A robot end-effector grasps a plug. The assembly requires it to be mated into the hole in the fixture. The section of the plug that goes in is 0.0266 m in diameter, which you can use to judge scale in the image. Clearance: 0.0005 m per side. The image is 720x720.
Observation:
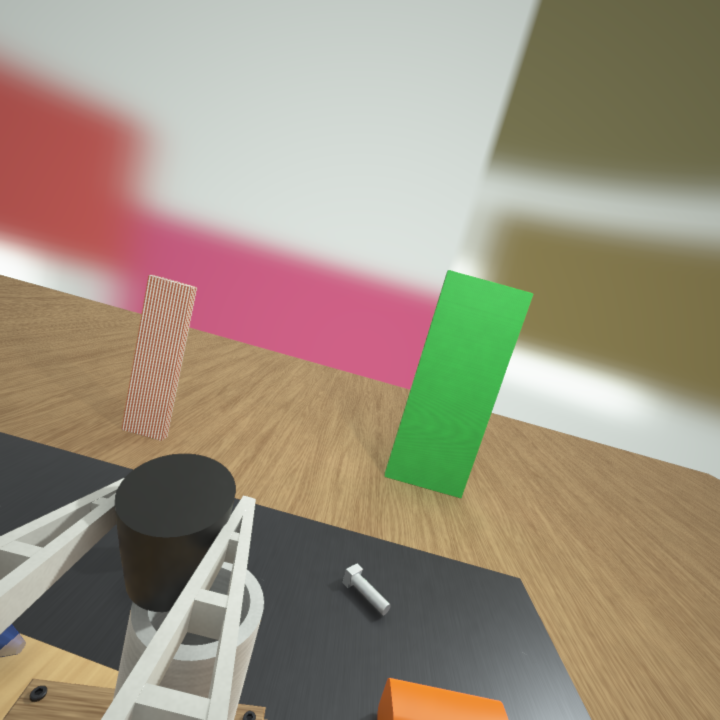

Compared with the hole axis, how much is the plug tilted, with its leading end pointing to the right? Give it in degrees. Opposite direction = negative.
4
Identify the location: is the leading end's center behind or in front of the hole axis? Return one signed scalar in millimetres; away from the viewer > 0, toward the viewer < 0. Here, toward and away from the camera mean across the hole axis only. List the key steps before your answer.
Leading end at (173, 569), hole at (201, 600)
Gap along the axis ≈ 4.5 mm
Pushed straight in, it lands at (170, 582)
Its miss has a component of 17.1 px away from the viewer
Scale that way ≈ 2.84 px/mm
Offset = 17.1 / 2.84 = 6.0 mm
=> 6.0
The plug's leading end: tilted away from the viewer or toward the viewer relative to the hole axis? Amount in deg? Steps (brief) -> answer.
If it were straight, the plug would be seen about 49° from end-on
It's seen about 35° from end-on
Its top leans 49 - 35 = 14° toward the viewer, so its leading end points away from the viewer
=> away, 14°
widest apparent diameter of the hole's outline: 103 px
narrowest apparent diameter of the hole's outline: 79 px
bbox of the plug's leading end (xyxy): [125, 534, 216, 612]
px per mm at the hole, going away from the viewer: 2.9
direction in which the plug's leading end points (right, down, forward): [-0.25, 0.87, 0.42]
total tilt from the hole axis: 15°
